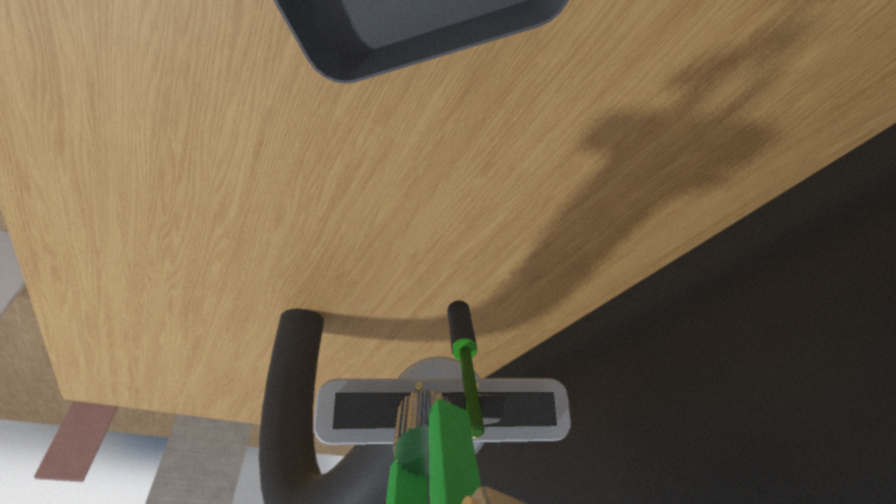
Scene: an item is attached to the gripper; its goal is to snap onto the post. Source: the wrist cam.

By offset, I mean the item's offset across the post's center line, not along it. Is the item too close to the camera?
Yes.
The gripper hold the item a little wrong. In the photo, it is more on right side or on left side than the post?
Left side
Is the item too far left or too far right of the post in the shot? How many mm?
Left, 17.8 mm
